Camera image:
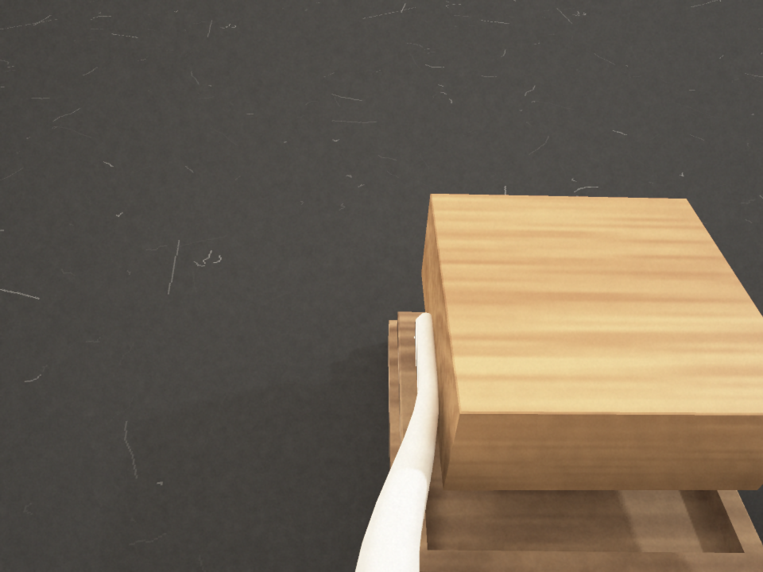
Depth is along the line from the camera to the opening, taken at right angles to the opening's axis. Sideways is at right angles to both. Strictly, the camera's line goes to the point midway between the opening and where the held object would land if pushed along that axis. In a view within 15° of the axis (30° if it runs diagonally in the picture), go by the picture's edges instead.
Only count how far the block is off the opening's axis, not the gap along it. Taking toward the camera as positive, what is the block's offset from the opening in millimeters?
-4.7 mm
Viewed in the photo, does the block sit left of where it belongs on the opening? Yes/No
Yes
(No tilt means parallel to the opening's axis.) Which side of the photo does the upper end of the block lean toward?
The right.
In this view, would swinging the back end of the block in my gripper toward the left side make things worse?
No
